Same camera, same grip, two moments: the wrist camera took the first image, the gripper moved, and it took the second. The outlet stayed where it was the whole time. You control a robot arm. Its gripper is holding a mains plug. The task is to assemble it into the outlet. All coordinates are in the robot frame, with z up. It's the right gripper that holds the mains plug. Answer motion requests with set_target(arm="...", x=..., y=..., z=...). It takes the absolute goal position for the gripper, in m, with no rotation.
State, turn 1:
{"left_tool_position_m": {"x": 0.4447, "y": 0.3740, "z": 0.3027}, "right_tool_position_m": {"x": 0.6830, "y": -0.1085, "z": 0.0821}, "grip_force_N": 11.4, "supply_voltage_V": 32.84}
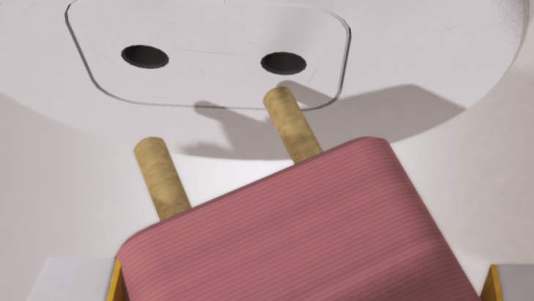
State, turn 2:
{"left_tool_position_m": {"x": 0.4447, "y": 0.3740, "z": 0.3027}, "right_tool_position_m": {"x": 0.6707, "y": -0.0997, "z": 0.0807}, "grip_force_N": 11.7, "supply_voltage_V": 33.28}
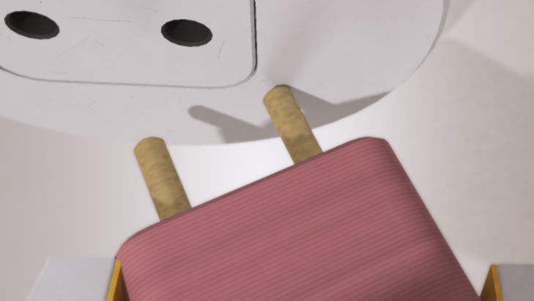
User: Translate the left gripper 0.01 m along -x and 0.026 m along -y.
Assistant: set_target(arm="left", x=0.4347, y=0.3480, z=0.3027)
